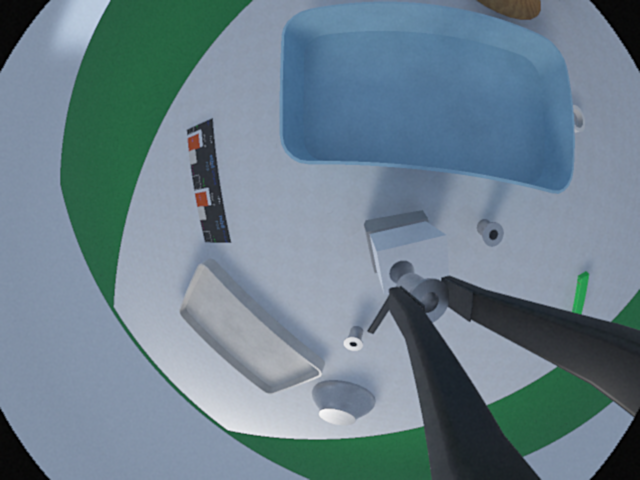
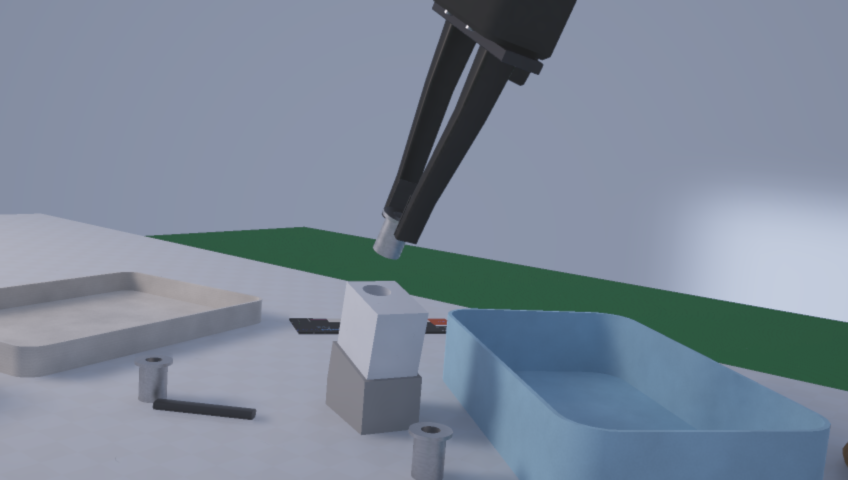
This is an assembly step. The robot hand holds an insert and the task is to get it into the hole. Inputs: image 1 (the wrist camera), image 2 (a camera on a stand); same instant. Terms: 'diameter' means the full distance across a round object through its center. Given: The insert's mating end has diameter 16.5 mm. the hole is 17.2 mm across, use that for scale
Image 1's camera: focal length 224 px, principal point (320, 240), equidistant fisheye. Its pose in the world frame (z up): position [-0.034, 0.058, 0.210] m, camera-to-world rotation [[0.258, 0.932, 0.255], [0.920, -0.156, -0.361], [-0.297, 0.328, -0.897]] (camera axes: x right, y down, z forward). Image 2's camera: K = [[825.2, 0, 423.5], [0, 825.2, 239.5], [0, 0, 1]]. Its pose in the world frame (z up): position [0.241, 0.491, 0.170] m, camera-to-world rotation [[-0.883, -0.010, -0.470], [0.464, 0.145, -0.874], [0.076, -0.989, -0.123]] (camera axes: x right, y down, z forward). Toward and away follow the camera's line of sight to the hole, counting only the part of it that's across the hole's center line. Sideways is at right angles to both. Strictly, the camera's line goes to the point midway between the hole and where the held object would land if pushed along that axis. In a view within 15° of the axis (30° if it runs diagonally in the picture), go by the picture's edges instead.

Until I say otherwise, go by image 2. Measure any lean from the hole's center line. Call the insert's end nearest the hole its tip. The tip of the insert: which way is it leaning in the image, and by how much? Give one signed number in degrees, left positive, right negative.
13°
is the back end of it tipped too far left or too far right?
right
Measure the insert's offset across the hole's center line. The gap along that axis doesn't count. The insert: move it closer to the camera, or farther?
Closer
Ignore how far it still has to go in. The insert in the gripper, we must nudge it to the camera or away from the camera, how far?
To the camera, 1.9 mm.
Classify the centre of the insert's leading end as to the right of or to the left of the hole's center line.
right
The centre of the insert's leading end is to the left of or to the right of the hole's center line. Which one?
right
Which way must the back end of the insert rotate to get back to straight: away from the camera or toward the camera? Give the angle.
Away from the camera, 4°
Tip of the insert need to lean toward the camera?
Yes
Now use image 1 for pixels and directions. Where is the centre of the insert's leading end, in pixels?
(409, 287)
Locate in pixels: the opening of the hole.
(401, 272)
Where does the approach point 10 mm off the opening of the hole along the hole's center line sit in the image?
(405, 279)
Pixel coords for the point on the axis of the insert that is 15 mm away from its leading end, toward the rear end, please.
(421, 296)
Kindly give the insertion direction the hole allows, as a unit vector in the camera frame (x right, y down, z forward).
[0.10, -0.29, 0.95]
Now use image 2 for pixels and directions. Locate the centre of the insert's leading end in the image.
(386, 252)
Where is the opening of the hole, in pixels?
(376, 290)
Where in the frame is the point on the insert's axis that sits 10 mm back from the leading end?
(392, 237)
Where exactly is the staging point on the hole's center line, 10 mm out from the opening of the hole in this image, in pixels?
(379, 274)
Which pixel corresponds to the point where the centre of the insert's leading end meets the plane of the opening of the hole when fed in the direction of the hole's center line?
(380, 289)
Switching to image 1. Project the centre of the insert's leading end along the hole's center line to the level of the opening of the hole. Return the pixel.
(400, 269)
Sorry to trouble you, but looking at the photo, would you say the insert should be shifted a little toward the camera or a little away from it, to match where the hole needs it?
away
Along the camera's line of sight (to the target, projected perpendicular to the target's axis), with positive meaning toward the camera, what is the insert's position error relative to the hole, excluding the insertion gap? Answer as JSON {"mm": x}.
{"mm": 2.6}
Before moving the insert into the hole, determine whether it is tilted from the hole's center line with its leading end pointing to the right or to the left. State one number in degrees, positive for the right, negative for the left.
-12
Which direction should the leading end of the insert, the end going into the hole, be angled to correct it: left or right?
right
